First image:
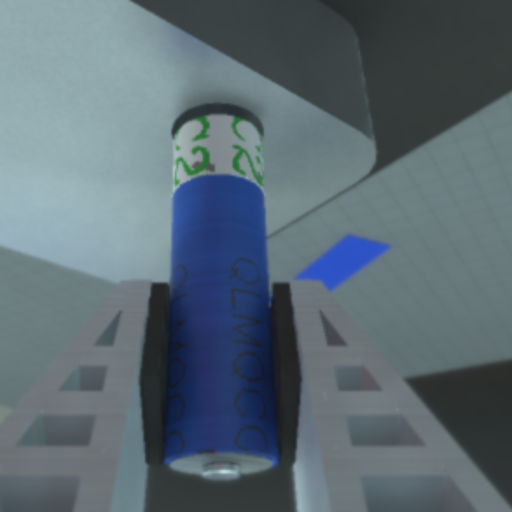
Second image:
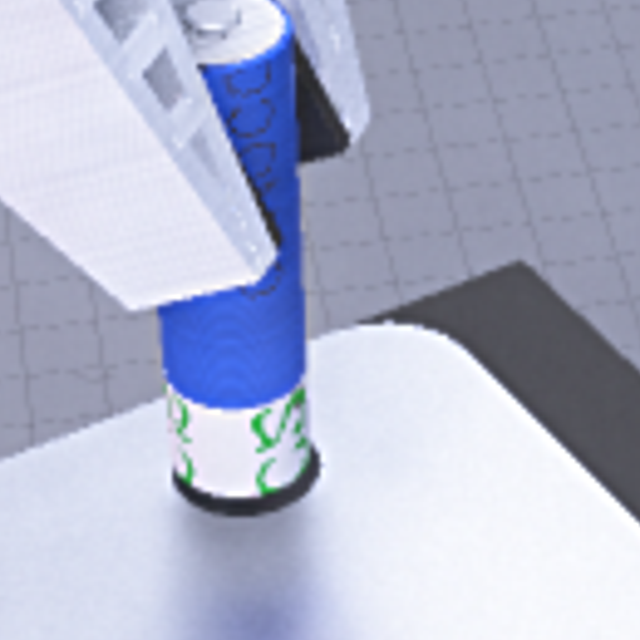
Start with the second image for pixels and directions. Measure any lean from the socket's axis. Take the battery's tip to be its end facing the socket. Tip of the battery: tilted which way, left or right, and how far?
2° to the left
